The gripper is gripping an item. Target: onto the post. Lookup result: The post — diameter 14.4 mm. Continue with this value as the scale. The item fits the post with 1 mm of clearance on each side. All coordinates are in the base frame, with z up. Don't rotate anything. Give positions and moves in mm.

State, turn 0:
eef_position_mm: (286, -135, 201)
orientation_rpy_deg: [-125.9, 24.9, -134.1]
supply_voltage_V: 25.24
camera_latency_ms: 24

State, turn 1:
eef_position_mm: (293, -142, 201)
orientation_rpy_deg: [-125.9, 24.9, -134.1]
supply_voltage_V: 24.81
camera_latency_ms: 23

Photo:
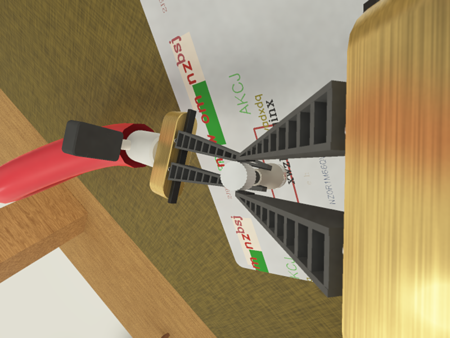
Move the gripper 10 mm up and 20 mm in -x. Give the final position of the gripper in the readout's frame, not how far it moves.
(273, -142, 211)
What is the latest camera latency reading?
23 ms
